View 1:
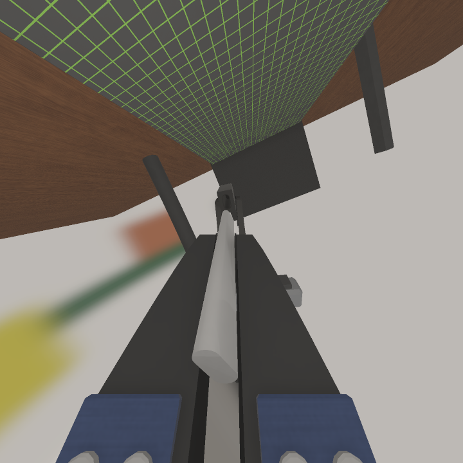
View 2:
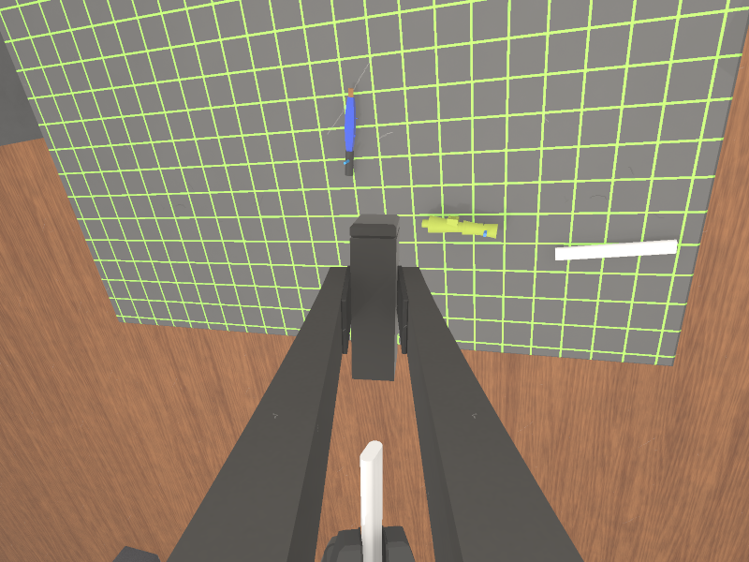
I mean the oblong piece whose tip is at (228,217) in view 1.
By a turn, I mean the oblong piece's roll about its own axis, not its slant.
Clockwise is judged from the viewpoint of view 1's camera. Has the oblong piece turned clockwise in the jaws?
no
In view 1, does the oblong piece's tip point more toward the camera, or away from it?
away
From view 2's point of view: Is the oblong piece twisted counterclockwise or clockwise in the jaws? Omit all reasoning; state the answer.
clockwise
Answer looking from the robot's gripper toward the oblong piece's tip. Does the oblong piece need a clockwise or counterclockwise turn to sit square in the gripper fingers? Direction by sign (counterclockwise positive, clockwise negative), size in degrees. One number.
-29
